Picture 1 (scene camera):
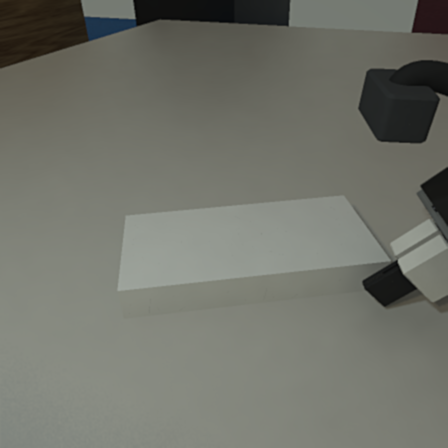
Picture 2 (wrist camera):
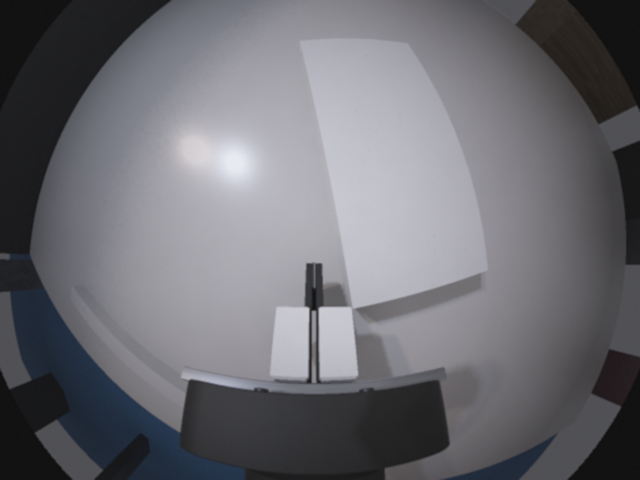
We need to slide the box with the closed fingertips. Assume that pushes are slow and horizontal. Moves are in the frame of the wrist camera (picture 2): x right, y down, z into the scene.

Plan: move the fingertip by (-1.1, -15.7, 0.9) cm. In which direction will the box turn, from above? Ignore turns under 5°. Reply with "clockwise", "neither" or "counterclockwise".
neither
